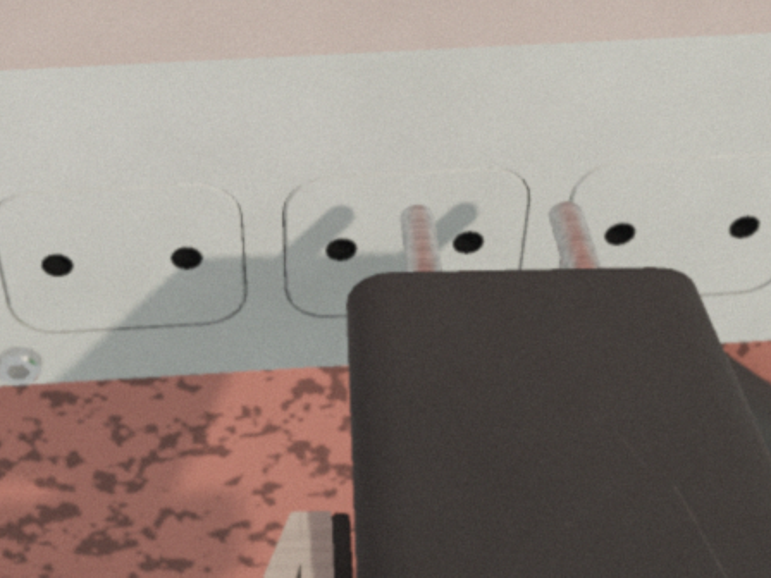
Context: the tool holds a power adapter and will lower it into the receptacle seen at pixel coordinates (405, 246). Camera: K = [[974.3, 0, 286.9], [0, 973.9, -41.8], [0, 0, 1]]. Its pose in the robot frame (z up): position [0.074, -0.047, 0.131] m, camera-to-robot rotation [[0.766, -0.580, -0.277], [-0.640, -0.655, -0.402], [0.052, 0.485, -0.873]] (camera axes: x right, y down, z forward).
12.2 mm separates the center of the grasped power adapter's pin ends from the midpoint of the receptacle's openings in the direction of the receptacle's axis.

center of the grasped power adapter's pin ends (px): [490, 212]
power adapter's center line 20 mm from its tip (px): [518, 340]
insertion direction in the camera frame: [-0.05, -0.49, 0.87]
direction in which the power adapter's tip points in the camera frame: [0.02, -0.49, 0.87]
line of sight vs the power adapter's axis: 45°
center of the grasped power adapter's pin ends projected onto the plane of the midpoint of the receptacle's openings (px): [470, 151]
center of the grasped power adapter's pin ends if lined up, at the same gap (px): [418, 311]
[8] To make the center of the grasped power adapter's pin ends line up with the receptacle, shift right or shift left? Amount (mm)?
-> 13 mm left
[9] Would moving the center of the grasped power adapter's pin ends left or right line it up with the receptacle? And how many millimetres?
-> 13 mm left
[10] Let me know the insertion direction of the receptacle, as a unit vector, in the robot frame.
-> [0.00, 0.00, -1.00]
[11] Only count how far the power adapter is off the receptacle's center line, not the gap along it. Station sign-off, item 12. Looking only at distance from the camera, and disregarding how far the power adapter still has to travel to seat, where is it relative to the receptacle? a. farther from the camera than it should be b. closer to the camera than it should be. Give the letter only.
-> b
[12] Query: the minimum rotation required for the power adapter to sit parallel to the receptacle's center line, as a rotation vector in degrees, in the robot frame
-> [3, 3, 0]
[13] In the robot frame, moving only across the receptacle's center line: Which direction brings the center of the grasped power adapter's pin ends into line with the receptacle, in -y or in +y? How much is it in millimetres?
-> 8 mm -y
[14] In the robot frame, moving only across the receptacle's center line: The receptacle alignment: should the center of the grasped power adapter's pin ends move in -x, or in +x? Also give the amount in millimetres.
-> 18 mm -x
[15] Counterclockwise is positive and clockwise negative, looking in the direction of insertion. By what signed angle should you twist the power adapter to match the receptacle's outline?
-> -2°
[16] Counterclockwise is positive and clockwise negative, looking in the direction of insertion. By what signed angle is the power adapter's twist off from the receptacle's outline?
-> +2°
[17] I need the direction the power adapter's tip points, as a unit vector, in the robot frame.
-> [0.06, -0.05, -1.00]
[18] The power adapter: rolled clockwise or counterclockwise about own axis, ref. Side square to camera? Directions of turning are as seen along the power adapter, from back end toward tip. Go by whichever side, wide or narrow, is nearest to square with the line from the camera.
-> clockwise
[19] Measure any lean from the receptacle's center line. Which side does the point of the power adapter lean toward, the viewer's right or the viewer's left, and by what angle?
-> The viewer's right, 4°
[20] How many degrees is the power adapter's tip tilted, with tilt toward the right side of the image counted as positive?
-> 4°
